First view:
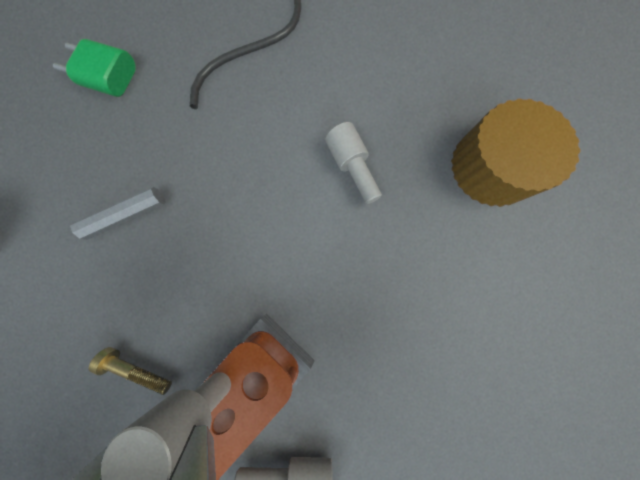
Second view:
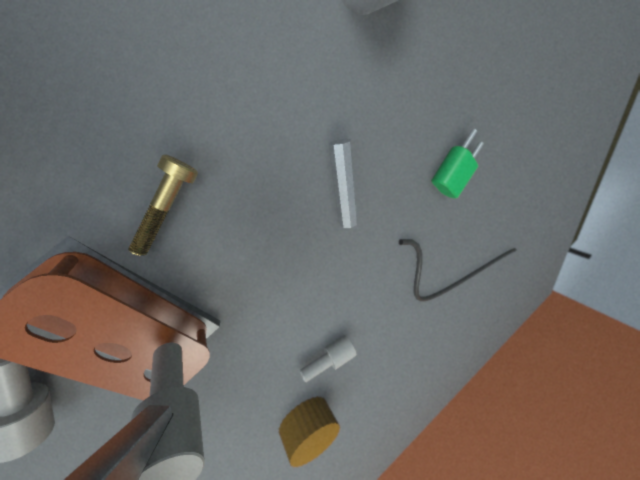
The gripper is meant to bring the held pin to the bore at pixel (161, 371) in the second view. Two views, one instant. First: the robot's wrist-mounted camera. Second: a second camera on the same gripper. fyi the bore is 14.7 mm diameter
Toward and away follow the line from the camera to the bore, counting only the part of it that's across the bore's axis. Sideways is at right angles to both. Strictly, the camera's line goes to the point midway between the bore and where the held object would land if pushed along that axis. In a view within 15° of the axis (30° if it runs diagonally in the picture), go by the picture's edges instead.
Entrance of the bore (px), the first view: [254, 386]
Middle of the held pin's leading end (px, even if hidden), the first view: [220, 383]
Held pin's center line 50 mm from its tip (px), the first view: [145, 457]
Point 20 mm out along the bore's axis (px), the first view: [239, 409]
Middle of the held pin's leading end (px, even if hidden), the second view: [167, 351]
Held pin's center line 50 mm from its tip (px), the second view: [165, 466]
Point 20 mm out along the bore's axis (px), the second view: [157, 407]
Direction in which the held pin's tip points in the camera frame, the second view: [-0.48, -0.38, 0.79]
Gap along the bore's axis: 4.7 mm
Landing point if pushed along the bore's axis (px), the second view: [168, 344]
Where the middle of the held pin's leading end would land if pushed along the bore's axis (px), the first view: [224, 379]
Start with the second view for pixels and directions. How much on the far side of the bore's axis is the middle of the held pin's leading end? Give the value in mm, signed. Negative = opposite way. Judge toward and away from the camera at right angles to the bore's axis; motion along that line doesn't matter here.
-16.8
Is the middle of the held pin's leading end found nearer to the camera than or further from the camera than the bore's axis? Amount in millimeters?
Nearer, 16.8 mm
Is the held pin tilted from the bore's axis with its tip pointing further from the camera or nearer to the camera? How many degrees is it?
Nearer, 1°
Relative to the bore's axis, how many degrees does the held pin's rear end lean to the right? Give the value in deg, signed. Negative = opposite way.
2
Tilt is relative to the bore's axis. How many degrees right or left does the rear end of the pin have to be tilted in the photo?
2° left.
